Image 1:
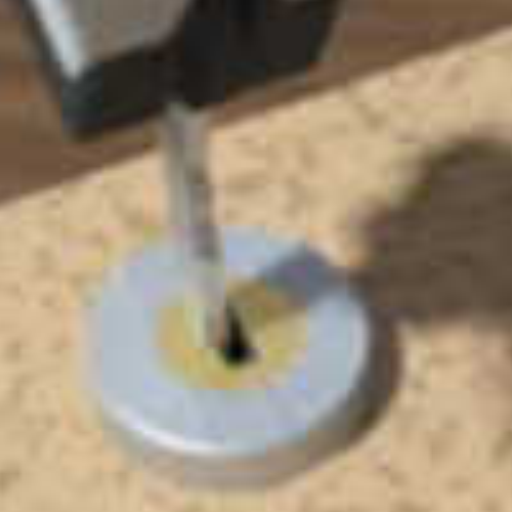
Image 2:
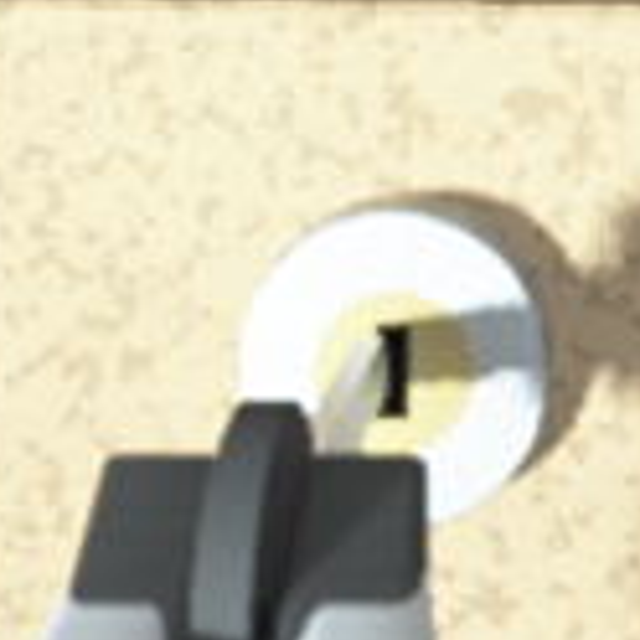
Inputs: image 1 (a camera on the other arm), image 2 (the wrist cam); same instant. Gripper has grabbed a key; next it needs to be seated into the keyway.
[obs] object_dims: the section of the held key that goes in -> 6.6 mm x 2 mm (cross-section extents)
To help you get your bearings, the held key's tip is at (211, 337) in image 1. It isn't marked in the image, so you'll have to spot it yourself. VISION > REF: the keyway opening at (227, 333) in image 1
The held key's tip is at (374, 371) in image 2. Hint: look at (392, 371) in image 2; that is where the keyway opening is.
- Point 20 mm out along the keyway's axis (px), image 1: (218, 166)
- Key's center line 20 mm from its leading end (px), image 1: (190, 174)
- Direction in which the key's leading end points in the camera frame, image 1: [0.05, 0.48, 0.88]
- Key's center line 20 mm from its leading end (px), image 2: (327, 461)
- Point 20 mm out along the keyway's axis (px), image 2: (362, 460)
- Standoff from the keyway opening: 0.2 mm
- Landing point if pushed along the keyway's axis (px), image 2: (374, 370)
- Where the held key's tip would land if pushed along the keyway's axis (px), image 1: (211, 339)
